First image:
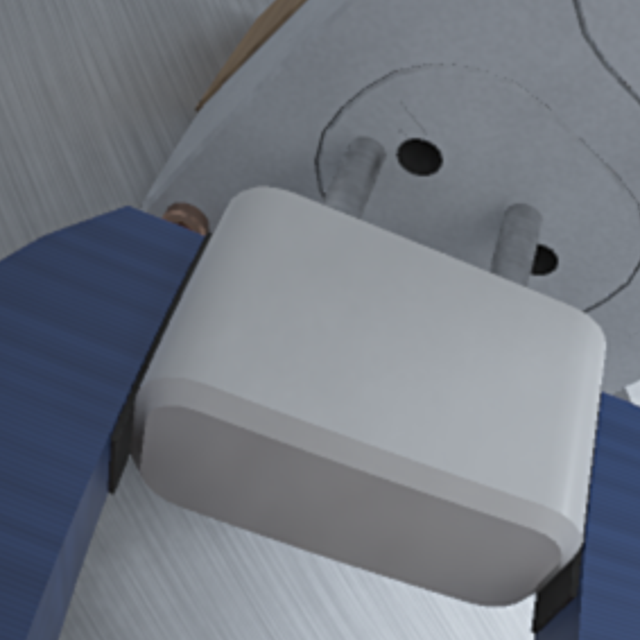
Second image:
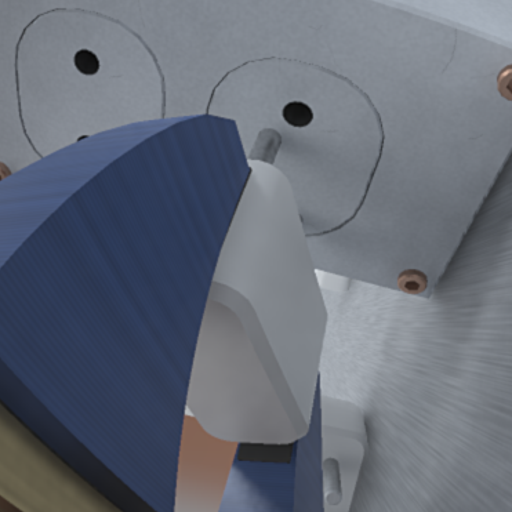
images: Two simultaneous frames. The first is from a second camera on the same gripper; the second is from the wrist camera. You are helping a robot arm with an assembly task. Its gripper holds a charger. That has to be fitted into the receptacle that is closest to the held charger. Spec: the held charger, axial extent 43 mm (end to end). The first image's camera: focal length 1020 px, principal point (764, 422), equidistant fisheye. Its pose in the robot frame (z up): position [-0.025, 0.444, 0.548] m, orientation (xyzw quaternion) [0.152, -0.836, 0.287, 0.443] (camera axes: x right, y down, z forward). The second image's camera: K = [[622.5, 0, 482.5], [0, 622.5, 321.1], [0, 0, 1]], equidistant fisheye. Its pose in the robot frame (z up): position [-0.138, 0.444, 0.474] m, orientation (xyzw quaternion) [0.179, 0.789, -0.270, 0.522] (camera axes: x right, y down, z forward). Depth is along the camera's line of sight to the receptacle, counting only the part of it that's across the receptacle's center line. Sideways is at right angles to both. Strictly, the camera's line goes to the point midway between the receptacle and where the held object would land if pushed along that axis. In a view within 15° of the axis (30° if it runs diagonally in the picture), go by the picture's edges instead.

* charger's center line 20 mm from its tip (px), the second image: (254, 258)
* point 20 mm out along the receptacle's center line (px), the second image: (258, 236)
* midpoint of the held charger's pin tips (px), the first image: (446, 182)
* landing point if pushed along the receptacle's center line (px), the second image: (281, 178)
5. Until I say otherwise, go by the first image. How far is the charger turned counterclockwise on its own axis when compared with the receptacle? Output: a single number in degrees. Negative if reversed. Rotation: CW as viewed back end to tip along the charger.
23
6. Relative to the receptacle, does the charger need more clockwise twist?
Yes.
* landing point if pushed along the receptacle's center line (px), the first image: (446, 181)
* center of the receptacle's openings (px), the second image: (286, 156)
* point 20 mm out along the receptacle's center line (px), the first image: (442, 342)
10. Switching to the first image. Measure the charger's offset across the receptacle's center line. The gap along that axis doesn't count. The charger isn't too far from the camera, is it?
No, it isn't.
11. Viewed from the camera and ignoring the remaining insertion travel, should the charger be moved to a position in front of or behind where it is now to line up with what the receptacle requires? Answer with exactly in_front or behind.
behind
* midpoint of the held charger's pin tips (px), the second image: (281, 178)
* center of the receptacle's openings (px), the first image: (479, 210)
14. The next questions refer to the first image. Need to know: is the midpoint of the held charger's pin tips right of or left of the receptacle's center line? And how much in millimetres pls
4.5 mm left
